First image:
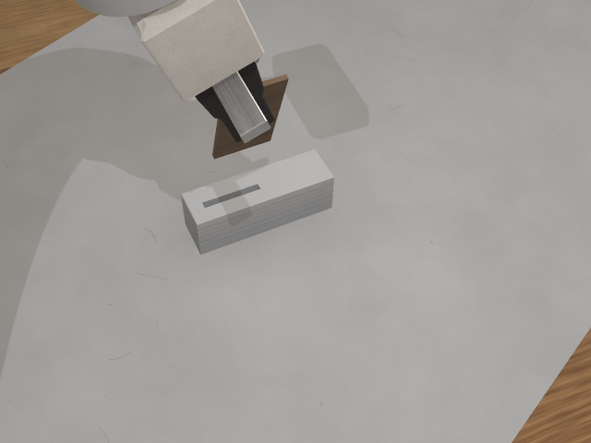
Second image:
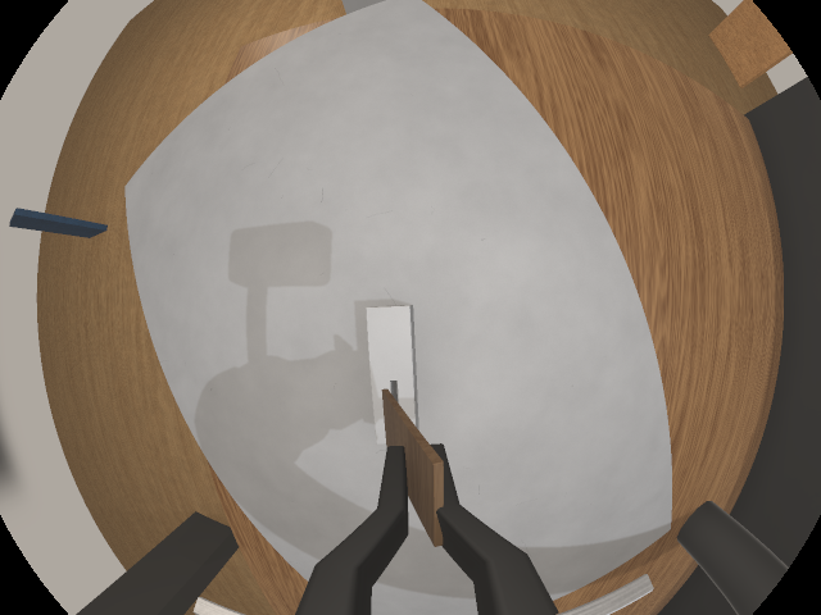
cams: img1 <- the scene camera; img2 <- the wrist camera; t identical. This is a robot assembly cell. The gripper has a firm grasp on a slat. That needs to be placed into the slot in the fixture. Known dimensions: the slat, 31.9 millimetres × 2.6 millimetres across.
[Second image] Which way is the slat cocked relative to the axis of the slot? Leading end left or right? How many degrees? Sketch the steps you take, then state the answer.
Leading end at (387, 421)
50 mm back along its center line: (422, 482)
If it were straight, that would be at (362, 486)
The difference has a component of 55.3 px right
At about 3.34 px/mm, that's 55.3 / 3.34 = 16.6 mm
Its back end leans asin(16.6 / 50) = 19° that way, so its leading end points left
=> left, 19°
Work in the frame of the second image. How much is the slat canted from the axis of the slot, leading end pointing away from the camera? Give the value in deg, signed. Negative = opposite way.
8
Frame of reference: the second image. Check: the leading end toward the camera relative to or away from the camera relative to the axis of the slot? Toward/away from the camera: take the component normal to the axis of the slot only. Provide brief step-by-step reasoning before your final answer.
The second image: leading end at (387, 421), slot at (395, 407)
The first image: leading end at (241, 147), slot at (231, 195)
Let g be the gap along the axis, d the offset away from the second image's camera, and s the offset to the right in the second image
s ≈ -1.7 mm
In the second image it looks 7.3 mm out along the axis: 0.39 g + 0.92 d + 0.01 s = 7.3
In the first image it looks 24.6 mm out along the axis: 0.66 g + 0.03 d - 0.75 s = 24.6
Solving: g = 35.7 mm, d = -7.2 mm
=> toward
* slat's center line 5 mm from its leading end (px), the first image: (242, 143)
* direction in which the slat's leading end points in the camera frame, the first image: [-0.16, 0.35, 0.92]
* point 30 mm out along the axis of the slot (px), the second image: (387, 430)
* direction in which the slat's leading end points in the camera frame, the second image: [-0.28, -0.02, 0.96]
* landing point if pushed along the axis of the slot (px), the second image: (396, 396)
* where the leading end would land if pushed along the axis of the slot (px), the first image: (244, 192)
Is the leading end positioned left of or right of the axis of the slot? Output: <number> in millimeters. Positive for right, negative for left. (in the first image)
7.1
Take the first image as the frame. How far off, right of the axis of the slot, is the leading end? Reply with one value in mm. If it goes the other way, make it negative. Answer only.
7.1
